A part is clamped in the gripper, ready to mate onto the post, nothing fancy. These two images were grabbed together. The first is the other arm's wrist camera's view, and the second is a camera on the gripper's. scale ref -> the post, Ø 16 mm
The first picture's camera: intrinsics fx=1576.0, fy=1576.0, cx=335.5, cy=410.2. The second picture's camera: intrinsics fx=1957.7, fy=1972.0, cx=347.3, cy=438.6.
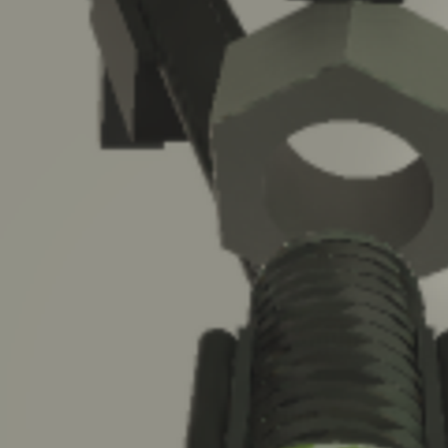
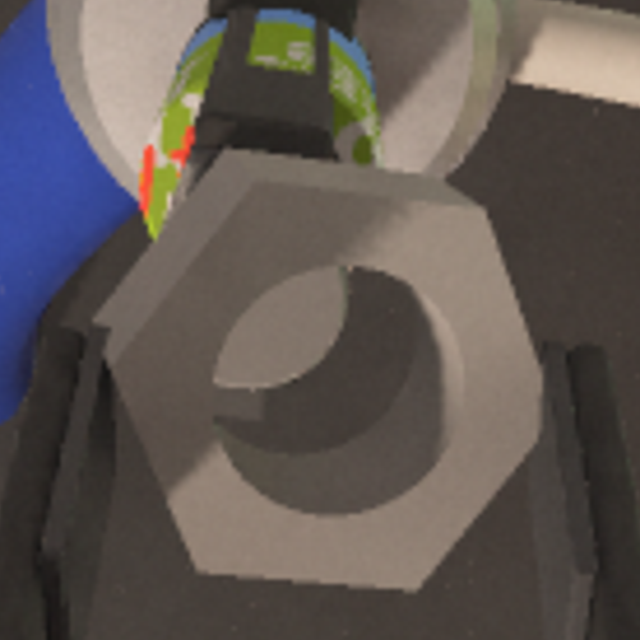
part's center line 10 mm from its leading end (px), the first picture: (354, 132)
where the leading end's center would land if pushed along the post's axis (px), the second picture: (303, 290)
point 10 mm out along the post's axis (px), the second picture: (243, 333)
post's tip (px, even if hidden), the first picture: (336, 303)
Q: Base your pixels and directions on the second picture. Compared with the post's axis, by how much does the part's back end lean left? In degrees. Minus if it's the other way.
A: -11
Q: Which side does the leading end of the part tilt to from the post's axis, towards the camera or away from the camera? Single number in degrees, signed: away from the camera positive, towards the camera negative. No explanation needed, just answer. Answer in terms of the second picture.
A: 4
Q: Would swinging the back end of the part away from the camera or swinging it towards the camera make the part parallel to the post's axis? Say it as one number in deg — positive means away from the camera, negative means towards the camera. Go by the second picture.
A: 4
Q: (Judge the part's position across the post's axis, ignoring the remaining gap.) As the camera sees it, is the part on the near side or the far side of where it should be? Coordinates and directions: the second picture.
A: the near side
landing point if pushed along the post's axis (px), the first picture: (348, 262)
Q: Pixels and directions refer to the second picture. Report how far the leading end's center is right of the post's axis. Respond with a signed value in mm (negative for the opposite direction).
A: 4.2
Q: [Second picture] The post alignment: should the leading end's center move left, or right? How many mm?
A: left, 4.2 mm
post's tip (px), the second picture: (248, 295)
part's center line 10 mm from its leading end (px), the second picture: (328, 378)
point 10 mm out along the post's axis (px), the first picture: (336, 249)
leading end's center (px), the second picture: (301, 342)
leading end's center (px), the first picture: (347, 193)
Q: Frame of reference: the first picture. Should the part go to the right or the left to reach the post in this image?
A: The left
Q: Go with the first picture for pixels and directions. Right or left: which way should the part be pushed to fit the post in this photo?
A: It should be pushed to the left.
